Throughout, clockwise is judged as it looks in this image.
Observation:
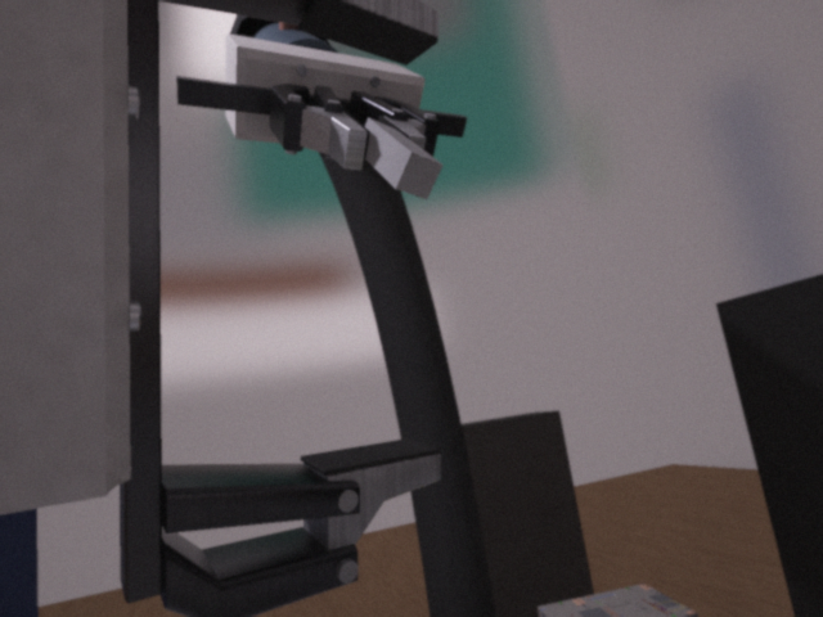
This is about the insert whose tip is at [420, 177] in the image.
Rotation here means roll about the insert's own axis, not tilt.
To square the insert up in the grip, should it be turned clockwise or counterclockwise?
counterclockwise
